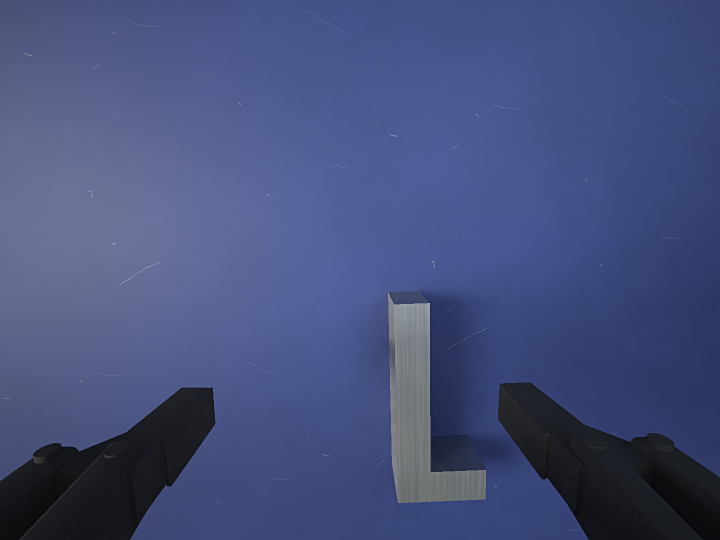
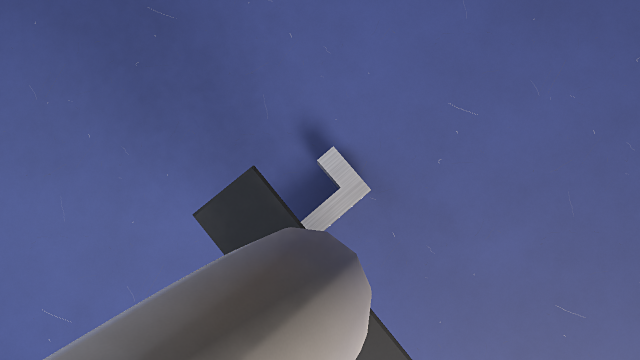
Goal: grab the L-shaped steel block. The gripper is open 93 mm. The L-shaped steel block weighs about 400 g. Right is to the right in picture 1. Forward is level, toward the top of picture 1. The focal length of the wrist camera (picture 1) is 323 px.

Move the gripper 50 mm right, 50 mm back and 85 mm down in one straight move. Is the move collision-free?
No.

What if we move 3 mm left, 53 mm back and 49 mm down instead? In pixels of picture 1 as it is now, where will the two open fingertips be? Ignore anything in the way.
(258, 449) and (443, 446)

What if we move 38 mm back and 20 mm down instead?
(241, 467) and (471, 463)

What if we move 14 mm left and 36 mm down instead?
(216, 360) and (430, 357)

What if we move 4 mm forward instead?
(213, 393) and (499, 389)

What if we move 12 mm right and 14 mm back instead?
(252, 444) and (530, 439)

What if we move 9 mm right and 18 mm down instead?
(259, 379) and (502, 375)

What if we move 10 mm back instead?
(216, 433) and (496, 428)

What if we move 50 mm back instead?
(223, 539) and (489, 533)
